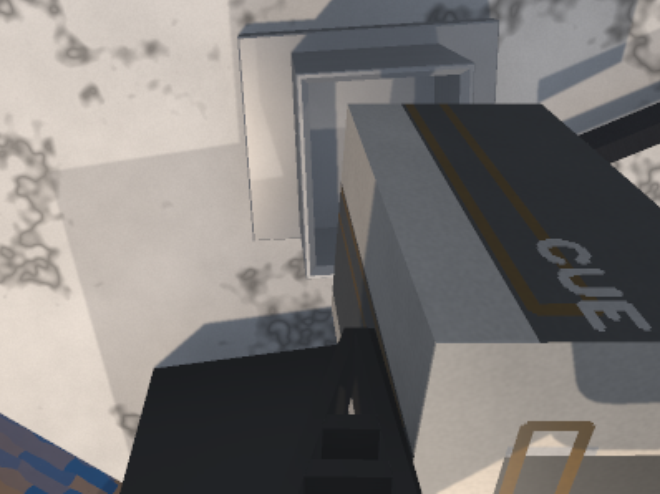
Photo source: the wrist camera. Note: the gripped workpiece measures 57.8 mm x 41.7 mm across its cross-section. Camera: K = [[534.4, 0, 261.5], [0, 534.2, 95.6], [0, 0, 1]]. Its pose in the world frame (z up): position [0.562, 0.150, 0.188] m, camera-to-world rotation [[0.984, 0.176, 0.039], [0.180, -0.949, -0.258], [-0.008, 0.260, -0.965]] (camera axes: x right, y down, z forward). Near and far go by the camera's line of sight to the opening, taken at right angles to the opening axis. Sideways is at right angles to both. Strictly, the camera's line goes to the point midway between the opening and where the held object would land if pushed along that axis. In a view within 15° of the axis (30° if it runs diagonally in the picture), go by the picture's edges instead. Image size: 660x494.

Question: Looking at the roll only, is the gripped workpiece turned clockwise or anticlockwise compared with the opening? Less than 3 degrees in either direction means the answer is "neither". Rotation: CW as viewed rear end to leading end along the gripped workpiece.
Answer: Clockwise

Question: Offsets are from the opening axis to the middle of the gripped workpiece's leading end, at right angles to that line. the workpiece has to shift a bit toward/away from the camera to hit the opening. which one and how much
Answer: away, 2.8 mm

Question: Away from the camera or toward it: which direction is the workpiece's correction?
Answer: Away from the camera.

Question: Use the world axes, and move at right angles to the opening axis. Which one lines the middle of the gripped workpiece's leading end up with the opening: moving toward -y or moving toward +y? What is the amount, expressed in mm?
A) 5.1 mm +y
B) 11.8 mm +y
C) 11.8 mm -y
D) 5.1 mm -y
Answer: D

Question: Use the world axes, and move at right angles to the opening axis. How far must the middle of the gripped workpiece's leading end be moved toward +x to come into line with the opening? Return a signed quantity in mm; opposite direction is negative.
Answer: -1.6

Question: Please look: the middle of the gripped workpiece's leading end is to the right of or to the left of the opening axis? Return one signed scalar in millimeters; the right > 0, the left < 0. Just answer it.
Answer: 4.5

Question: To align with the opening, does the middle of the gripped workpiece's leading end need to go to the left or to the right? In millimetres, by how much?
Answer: 4.5 mm left

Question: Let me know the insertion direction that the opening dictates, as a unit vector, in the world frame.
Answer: [0.00, 0.00, -1.00]

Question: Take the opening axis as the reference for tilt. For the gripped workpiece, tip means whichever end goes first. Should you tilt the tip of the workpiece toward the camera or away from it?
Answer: away

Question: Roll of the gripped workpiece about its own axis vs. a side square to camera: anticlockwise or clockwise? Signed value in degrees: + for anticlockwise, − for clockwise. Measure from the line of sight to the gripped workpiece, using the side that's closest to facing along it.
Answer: -28

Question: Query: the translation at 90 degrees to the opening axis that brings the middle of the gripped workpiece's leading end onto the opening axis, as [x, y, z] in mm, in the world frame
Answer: [-1.6, -5.1, 0.0]

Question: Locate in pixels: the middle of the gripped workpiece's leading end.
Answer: (426, 214)

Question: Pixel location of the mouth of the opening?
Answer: (385, 177)

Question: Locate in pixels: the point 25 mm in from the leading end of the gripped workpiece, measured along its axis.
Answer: (464, 293)

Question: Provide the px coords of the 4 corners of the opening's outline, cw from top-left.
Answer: (308, 85), (462, 75), (456, 262), (316, 269)

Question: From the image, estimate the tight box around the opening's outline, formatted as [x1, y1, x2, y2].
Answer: [308, 75, 462, 269]

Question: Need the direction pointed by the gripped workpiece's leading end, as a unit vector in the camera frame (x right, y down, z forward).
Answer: [-0.01, -0.41, 0.91]

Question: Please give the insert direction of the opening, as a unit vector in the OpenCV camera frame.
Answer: [0.01, -0.26, 0.97]

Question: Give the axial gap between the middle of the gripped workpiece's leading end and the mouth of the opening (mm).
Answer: 31.7

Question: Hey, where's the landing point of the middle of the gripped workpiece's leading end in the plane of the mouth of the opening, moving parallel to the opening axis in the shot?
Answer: (395, 163)
